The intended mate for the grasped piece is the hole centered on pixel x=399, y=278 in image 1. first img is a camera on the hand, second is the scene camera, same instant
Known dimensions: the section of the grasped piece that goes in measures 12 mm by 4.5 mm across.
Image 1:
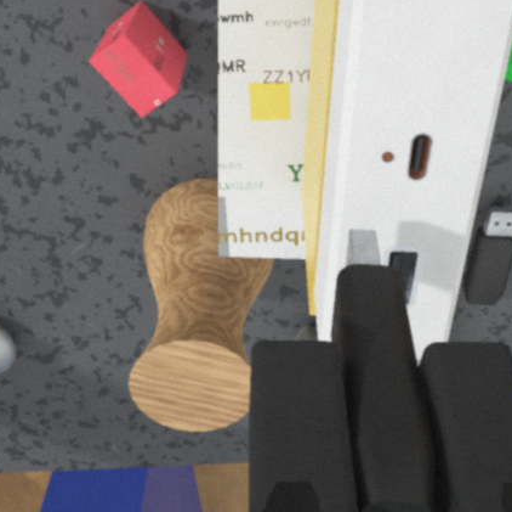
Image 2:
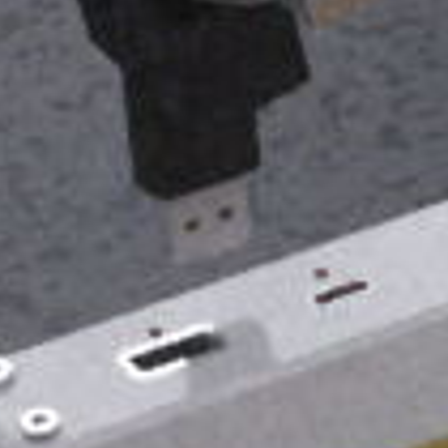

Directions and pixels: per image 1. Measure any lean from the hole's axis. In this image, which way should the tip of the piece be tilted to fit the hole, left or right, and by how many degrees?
Left, 2 degrees

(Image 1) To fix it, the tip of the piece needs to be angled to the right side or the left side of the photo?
It needs to be angled to the left side.

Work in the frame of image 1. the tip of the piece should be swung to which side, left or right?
left

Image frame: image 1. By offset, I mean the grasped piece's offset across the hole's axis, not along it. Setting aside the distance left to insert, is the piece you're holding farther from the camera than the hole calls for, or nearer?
Nearer

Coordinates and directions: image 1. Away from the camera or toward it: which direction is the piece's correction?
Away from the camera.

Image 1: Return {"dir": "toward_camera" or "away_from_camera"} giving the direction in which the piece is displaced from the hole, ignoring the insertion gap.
{"dir": "toward_camera"}

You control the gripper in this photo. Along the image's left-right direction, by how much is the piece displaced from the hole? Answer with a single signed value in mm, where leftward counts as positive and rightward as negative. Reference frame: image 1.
+6 mm

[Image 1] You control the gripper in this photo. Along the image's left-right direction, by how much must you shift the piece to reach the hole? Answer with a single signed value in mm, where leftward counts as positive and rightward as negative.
-6 mm
